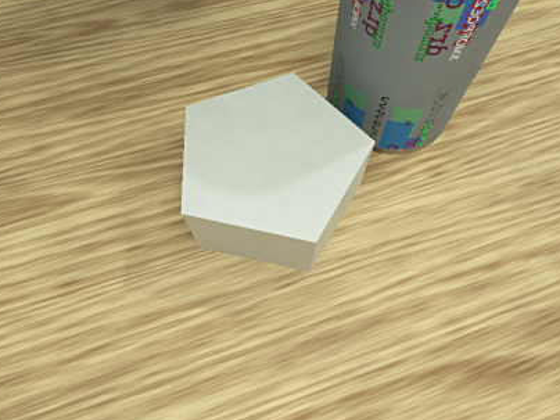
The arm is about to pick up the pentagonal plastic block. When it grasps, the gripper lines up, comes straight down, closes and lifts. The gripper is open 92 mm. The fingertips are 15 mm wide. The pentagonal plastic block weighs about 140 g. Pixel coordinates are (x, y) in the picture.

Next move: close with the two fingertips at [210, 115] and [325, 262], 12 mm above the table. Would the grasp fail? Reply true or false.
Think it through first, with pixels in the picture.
Way in: clear.
The fingers overlap it by 25 mm from their tips.
Width at the pads: 78 mm
Once gripped, the pads press on it about 5° from head-on.
Weight: about 140 g
Center of mass: [271, 172], 6 mm horizontally from the middle of where it's gripped
The pads can hold that.
Answer: false
